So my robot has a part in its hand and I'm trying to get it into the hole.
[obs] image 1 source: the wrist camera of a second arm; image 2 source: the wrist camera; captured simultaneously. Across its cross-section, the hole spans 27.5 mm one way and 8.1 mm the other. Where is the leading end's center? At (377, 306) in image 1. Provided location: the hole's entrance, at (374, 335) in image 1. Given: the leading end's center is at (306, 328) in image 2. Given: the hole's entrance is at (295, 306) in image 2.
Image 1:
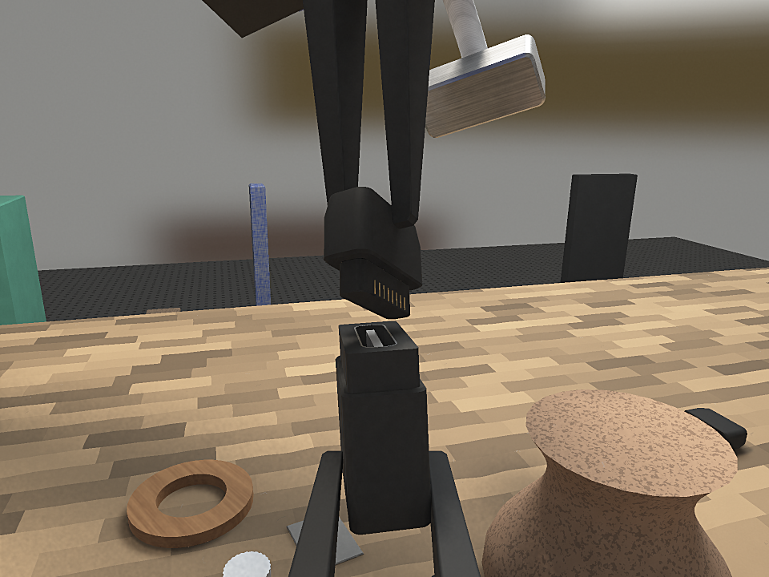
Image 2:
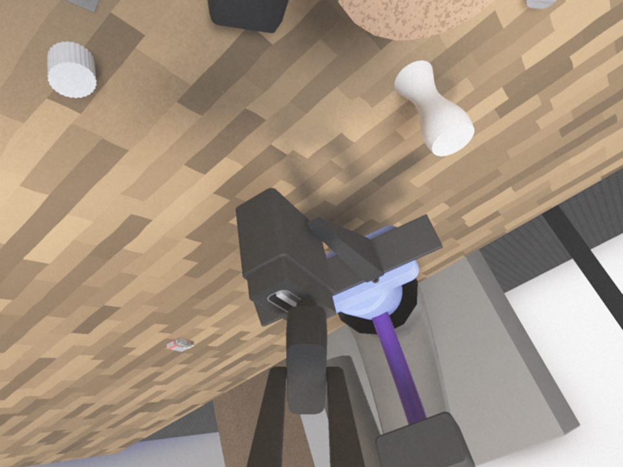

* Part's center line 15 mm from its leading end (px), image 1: (376, 251)
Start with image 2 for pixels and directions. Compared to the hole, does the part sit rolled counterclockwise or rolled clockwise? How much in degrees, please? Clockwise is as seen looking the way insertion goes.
34° clockwise
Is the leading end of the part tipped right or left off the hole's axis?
Right
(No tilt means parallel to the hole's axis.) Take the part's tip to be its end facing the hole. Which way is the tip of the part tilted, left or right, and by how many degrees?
Right, 8 degrees
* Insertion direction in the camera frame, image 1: [0.05, 0.99, 0.13]
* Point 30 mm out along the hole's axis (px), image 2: (309, 383)
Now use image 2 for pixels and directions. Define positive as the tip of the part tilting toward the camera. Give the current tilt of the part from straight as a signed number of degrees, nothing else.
-25
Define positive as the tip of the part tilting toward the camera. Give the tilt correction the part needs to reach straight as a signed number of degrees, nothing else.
25
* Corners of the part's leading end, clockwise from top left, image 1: (335, 295), (363, 289), (413, 316), (388, 320)
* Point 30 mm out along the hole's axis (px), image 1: (368, 220)
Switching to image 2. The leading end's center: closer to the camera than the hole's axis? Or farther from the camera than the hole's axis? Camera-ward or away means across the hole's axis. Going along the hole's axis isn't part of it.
Farther
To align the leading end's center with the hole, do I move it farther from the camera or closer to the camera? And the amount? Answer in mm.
3.2 mm closer
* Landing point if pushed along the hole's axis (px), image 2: (302, 309)
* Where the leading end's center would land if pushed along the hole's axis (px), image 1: (378, 338)
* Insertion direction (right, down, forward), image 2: [-0.18, -0.77, 0.62]
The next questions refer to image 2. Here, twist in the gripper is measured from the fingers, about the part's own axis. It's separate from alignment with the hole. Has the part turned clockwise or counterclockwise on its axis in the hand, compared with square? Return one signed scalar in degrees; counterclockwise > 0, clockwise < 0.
0
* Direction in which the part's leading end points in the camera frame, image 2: [-0.01, -0.46, 0.89]
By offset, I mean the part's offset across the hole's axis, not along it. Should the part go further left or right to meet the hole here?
left
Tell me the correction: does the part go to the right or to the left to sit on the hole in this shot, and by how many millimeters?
To the left, 2.5 millimeters
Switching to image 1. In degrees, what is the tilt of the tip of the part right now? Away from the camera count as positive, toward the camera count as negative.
-26°
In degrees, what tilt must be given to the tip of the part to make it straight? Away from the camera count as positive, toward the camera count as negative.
+26°
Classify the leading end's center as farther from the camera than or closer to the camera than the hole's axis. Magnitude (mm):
3.9 mm closer
